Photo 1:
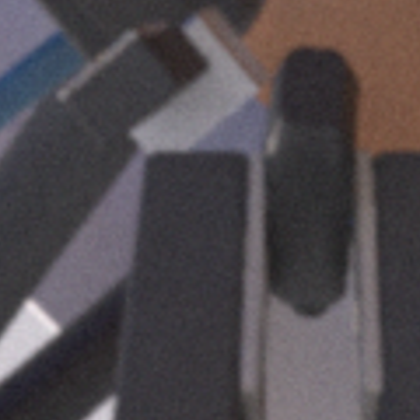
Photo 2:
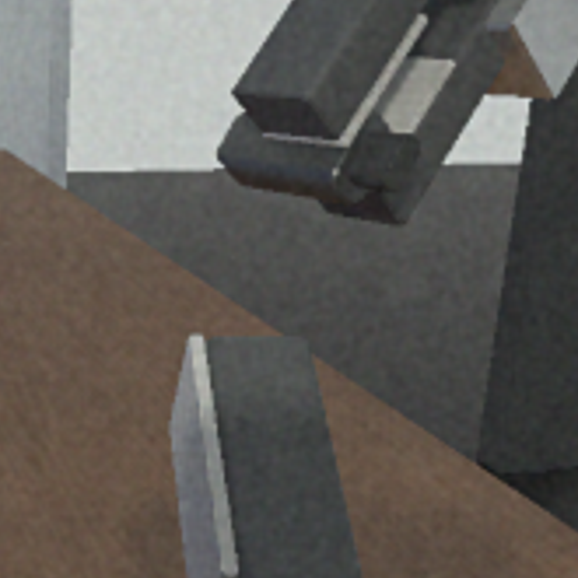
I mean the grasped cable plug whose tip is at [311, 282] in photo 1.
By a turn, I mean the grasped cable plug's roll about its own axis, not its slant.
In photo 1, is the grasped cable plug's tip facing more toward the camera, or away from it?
away
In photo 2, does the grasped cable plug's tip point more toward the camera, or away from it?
toward
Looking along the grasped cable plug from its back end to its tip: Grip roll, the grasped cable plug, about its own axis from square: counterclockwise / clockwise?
clockwise
